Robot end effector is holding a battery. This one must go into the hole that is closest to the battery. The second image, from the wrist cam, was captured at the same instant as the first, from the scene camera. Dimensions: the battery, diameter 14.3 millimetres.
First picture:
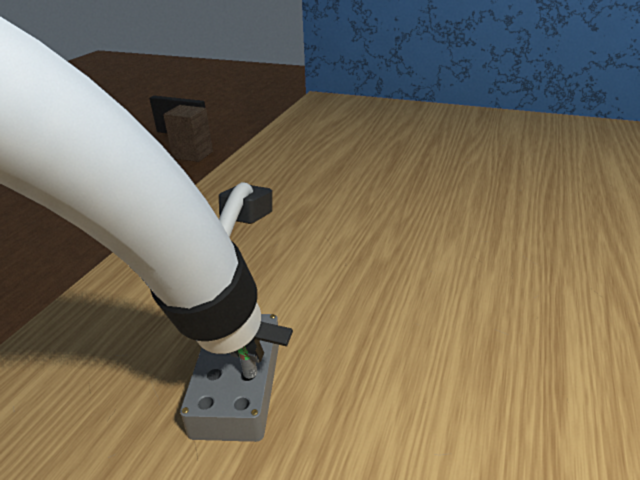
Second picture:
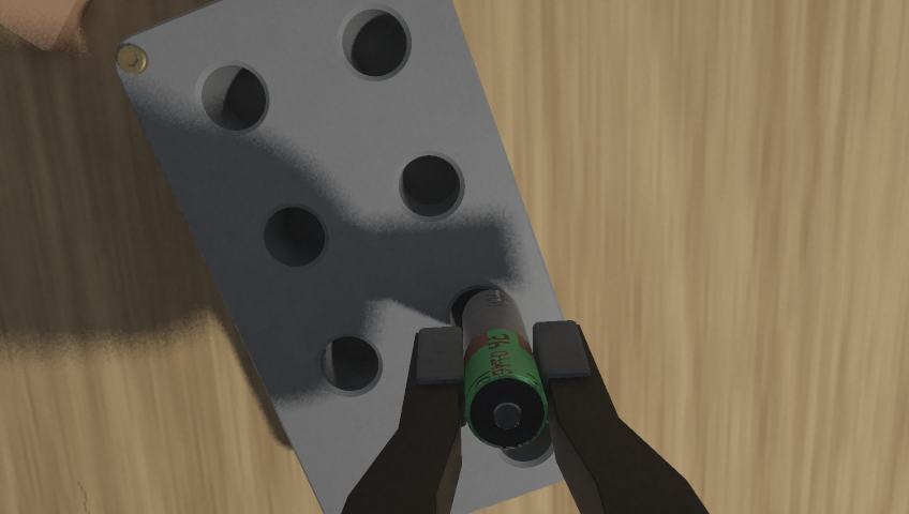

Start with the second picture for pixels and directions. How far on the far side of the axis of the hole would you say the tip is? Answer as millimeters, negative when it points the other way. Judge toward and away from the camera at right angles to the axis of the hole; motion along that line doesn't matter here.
0
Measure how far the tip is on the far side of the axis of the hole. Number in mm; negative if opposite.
0
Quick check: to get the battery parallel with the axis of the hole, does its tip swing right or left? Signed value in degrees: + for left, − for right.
2
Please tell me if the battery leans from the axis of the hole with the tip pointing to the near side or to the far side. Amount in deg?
near side, 1 deg
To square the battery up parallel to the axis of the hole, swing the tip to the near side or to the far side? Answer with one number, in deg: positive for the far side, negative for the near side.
1
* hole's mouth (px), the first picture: (247, 374)
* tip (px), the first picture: (250, 373)
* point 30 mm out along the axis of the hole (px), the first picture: (244, 354)
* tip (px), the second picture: (491, 316)
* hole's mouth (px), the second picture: (479, 318)
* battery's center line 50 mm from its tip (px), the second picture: (507, 413)
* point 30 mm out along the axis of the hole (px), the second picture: (489, 363)
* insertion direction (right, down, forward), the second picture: [-0.02, -0.21, 0.98]
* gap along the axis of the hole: 2 mm
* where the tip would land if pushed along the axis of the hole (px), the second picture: (490, 314)
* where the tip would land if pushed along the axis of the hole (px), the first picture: (250, 374)
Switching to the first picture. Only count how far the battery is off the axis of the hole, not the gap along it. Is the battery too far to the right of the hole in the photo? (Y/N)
Y
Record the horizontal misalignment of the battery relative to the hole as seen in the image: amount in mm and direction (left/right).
3 mm right
